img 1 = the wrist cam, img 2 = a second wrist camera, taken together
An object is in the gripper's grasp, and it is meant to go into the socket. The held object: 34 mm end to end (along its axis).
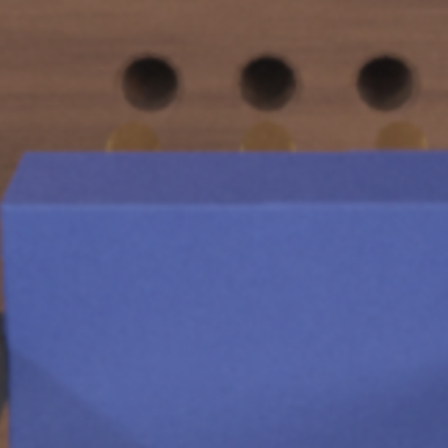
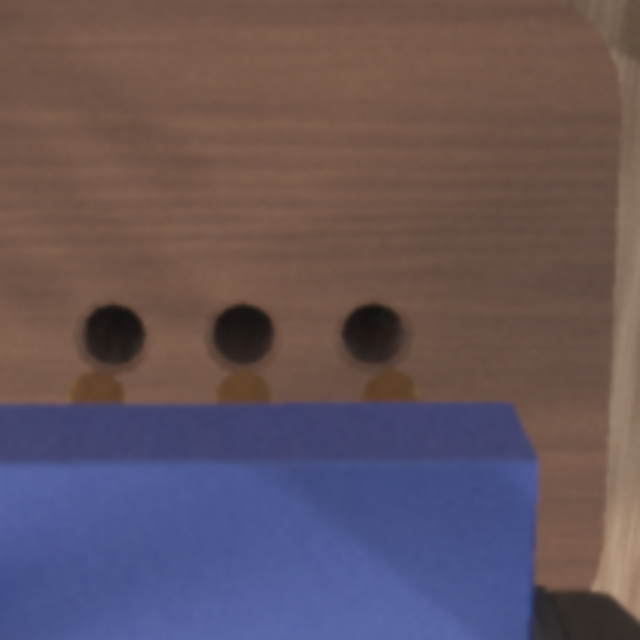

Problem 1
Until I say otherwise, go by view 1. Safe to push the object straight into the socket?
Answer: Yes. It's lined up and straight, so slide it straight in.
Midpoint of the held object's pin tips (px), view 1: (267, 209)
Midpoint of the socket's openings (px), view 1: (267, 142)
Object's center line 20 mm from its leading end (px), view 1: (267, 296)
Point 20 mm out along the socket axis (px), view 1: (267, 210)
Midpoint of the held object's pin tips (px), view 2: (244, 468)
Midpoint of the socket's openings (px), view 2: (243, 398)
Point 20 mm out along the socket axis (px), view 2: (243, 472)
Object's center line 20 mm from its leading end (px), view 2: (244, 563)
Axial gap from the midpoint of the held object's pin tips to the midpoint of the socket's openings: 19.5 mm
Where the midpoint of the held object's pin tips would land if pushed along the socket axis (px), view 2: (244, 397)
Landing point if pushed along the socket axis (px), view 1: (267, 144)
